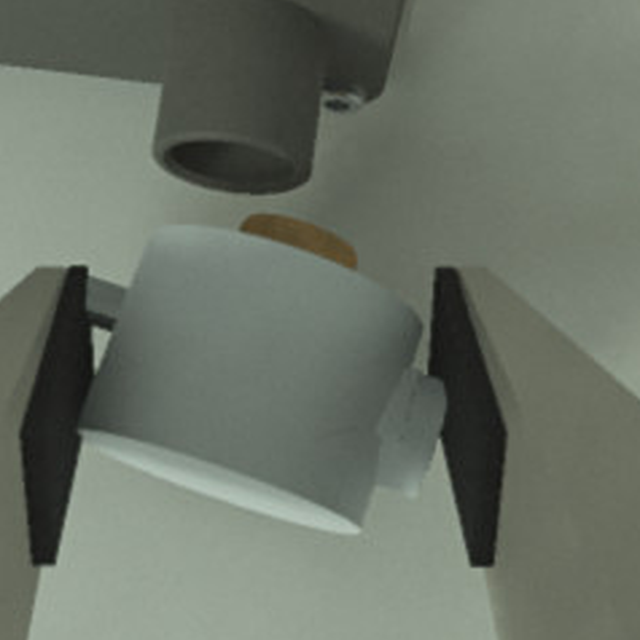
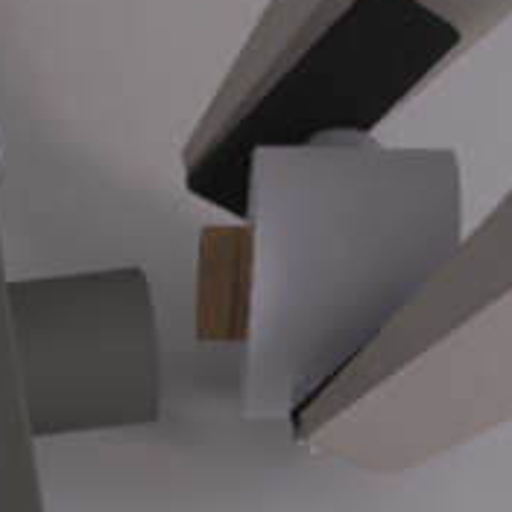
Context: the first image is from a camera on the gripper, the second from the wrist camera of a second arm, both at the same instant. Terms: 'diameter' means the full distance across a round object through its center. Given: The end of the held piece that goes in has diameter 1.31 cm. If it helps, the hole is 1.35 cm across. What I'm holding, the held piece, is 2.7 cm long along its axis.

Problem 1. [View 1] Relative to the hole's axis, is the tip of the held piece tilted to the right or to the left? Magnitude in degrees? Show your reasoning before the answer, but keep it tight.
Tip at (300, 238)
20 mm back along its center line: (239, 414)
If it were straight, that would be at (276, 423)
The difference has a component of 37.5 px to the left
At about 9.79 px/mm, that's 37.5 / 9.79 = 3.8 mm
Its back end leans asin(3.8 / 20) = 11° that way, so its tip points to the right
=> Right, 11 deg
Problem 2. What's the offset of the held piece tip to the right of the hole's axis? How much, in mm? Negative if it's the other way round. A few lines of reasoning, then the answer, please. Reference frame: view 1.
Tip at (300, 238), hole at (230, 167)
Gap along the axis ≈ 7.1 mm
Pushed straight in, it lands at (308, 177)
Its miss has a component of 78.6 px to the right
Scale that way ≈ 9.24 px/mm
Offset = 78.6 / 9.24 = 8.5 mm
=> 8.5
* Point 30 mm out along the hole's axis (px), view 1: (189, 440)
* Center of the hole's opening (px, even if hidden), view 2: (148, 344)
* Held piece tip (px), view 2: (198, 282)
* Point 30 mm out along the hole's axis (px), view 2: (411, 312)
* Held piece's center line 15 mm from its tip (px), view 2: (329, 285)
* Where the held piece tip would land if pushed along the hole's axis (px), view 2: (137, 290)
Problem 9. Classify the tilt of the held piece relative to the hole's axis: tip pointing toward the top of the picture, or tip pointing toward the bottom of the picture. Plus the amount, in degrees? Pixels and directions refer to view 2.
Up, 8 deg
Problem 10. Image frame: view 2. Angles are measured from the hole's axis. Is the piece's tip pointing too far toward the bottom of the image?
No
